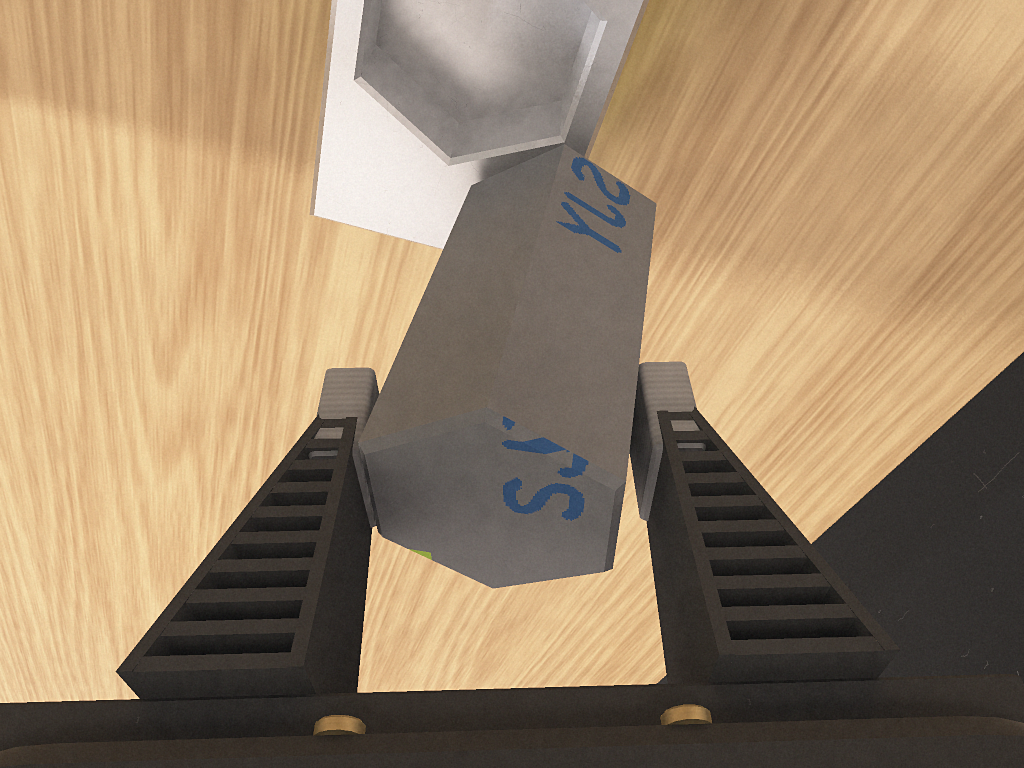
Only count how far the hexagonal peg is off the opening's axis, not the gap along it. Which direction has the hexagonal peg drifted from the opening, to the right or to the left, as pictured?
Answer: It has drifted to the right.
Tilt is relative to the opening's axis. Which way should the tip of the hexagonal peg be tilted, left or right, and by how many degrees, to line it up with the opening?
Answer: Left, 7 degrees
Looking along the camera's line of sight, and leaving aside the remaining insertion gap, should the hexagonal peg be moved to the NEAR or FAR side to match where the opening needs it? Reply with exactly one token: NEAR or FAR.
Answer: NEAR
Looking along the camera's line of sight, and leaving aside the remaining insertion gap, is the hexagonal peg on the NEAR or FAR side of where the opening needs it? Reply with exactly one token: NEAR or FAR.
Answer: FAR
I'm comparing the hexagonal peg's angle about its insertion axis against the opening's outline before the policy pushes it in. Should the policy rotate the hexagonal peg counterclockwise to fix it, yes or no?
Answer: No.
